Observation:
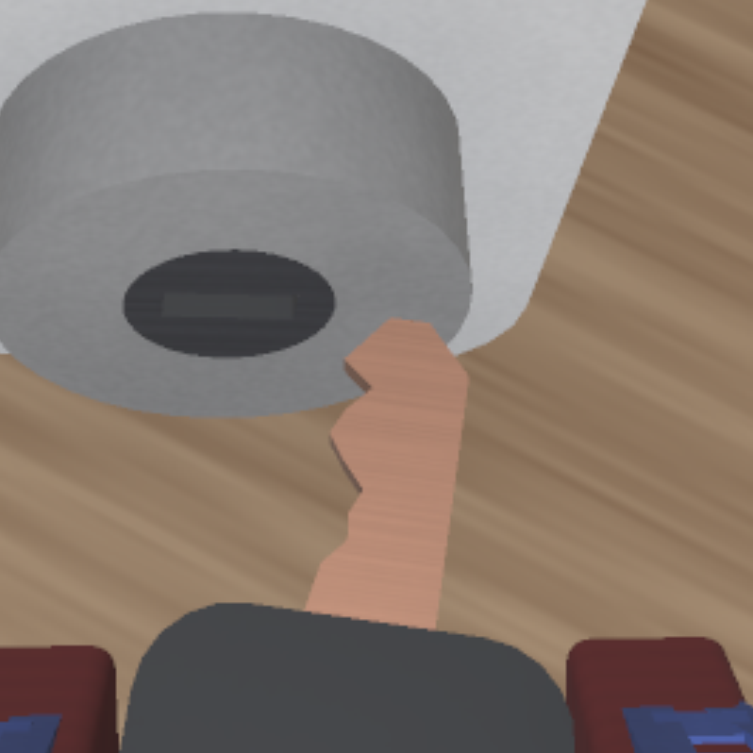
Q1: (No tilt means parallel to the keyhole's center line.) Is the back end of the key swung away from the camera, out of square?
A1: Yes

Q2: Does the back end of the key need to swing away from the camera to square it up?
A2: No

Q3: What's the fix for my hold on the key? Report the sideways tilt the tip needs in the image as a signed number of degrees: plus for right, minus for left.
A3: -11°

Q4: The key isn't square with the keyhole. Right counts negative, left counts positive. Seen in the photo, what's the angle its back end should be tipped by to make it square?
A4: -11°

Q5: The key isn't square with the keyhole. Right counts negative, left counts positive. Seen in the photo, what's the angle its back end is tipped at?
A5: 11°

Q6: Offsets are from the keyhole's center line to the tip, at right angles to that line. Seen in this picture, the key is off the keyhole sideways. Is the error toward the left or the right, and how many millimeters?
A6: Toward the right, 11.2 mm

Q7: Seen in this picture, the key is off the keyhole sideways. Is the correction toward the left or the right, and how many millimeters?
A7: Toward the left, 11.2 mm

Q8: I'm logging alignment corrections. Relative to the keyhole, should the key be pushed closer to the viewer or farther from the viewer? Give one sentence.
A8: It should be pushed farther from the viewer.

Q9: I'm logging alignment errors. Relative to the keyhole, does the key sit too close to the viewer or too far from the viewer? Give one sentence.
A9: It sits too close to the viewer.

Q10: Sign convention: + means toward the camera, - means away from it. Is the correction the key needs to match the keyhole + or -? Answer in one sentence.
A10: The correction is -.

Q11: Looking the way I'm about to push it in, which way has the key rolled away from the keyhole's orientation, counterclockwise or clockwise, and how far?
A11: Counterclockwise, 7°.
